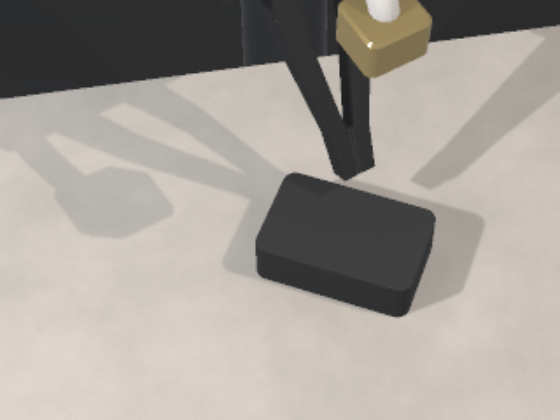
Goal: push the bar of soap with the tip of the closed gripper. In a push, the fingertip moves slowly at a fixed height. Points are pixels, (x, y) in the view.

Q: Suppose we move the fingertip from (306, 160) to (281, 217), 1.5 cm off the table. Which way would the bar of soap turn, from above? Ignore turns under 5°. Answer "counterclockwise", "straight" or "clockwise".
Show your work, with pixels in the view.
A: In the view, it goes mostly down.
The center of mass is at (345, 243).
The push's line passes left of the center of mass.
Pushing down, left of the center of mass, turns it counterclockwise.
Answer: counterclockwise
